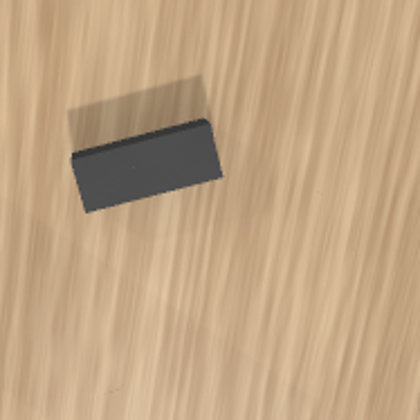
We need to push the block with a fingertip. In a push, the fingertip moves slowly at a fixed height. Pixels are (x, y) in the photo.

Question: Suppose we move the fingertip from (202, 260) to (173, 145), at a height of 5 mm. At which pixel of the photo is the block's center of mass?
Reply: (145, 164)

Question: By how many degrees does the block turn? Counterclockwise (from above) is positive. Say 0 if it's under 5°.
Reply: 37
